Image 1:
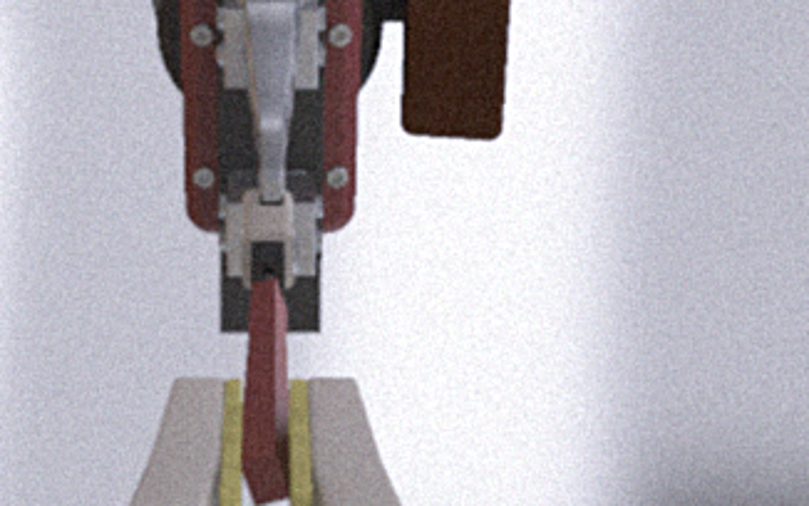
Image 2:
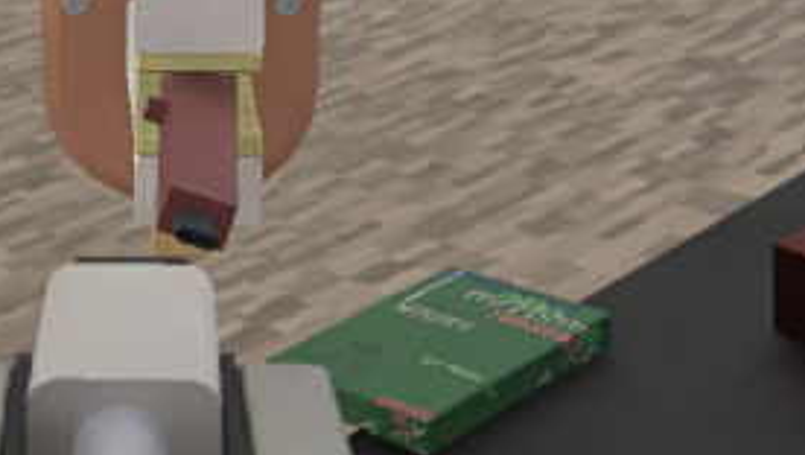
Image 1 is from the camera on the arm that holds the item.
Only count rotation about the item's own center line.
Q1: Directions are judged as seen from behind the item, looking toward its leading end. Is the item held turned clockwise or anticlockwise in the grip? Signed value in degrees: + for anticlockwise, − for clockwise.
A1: +18

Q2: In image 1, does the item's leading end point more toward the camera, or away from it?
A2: Away

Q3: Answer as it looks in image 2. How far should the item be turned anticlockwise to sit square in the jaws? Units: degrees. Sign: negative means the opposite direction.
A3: +18
